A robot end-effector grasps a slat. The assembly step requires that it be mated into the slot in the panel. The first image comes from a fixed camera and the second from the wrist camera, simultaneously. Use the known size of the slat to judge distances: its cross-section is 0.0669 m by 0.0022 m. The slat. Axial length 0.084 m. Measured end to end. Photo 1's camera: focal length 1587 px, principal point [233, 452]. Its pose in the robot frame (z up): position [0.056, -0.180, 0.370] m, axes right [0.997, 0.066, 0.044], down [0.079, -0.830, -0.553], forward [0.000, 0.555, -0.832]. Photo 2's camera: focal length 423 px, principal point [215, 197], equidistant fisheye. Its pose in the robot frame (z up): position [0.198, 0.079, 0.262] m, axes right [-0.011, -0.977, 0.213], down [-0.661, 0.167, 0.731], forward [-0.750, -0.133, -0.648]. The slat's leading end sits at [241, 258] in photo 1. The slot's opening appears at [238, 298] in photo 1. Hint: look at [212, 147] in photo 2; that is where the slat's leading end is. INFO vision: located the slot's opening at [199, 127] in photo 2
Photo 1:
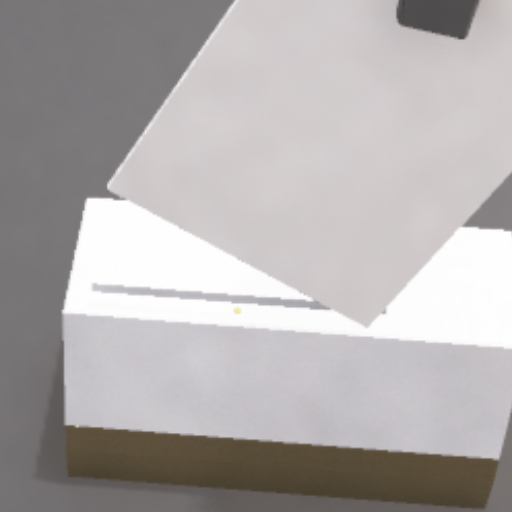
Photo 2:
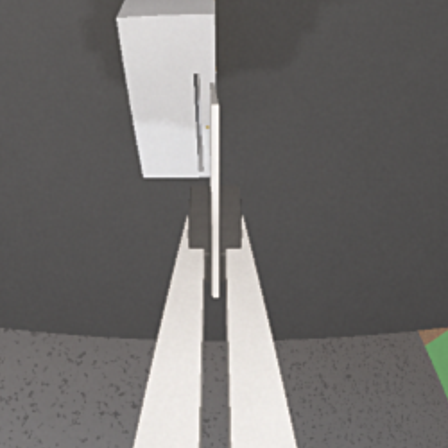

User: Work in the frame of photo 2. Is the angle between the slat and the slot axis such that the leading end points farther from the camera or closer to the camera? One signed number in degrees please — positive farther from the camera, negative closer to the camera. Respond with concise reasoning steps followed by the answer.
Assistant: If it were straight, the slat would be seen about 42° from end-on
It's seen about 14° from end-on
Its rear end leans 42 - 14 = 28° closer to the camera, so its leading end points farther from the camera
Final answer: 28

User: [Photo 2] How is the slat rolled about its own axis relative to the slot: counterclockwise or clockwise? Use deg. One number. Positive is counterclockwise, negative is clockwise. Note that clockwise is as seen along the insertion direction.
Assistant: -1

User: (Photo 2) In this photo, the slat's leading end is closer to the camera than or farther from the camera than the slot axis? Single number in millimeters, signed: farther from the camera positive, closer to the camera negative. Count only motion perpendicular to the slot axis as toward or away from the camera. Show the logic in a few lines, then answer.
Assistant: Photo 2: leading end at [212, 147], slot at [199, 127]
Photo 1: leading end at [241, 258], slot at [238, 298]
Let g be the gap along the axis, d the offset away from photo 2's camera, and s the offset to the right in photo 2
s ≈ 7.1 mm
In photo 2 it looks 10.3 mm out along the axis: 0.63 g + 0.78 d - 0.02 s = 10.3
In photo 1 it looks -0.1 mm across the axis (right is positive): -1.0 d - 0.05 s = -0.1
Solving: g = 16.9 mm, d = -0.3 mm
Final answer: -0.3

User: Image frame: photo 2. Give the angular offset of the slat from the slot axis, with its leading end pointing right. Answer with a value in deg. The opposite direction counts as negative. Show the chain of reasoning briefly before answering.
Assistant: Leading end at [212, 147]
50 mm back along its center line: [213, 177]
If it were straight, that would be at [211, 226]
The difference has a component of 0.2 px right
At about 2.43 px/mm, that's 0.2 / 2.43 = 0.1 mm
Its rear end leans asin(0.1 / 50) = 0° that way
Final answer: 0

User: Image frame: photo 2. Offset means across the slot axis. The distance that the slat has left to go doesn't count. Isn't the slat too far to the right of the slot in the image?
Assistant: Yes

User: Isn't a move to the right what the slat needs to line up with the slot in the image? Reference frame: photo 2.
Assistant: No
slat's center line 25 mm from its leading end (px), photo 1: [304, 180]
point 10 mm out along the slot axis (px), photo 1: [241, 264]
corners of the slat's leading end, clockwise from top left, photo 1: [110, 185], [364, 321], [364, 327], [109, 191]
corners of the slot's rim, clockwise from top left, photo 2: [193, 73], [200, 73], [204, 171], [198, 171]
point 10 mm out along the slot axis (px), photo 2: [198, 139]
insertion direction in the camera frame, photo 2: [0.00, -0.75, 0.66]
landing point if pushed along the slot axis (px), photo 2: [212, 126]
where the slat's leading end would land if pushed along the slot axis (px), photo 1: [236, 318]
